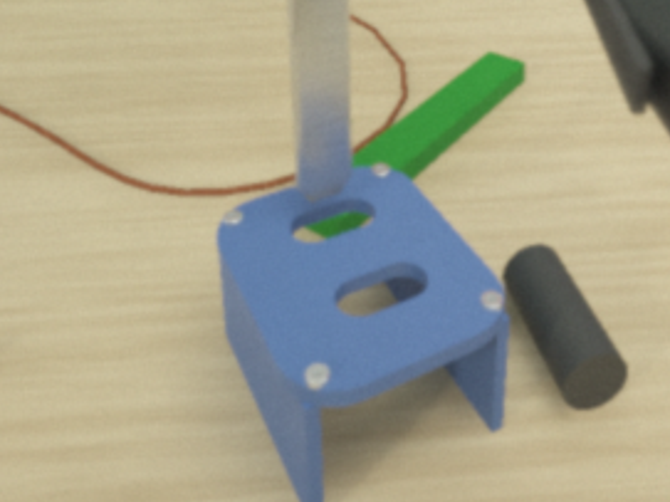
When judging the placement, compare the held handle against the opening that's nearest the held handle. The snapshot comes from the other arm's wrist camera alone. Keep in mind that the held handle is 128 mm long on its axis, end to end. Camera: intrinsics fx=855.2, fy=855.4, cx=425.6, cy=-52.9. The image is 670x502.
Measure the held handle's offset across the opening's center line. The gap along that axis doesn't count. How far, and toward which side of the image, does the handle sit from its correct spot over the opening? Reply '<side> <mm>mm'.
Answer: left 2mm
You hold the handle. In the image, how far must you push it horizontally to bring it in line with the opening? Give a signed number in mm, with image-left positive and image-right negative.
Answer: -2 mm
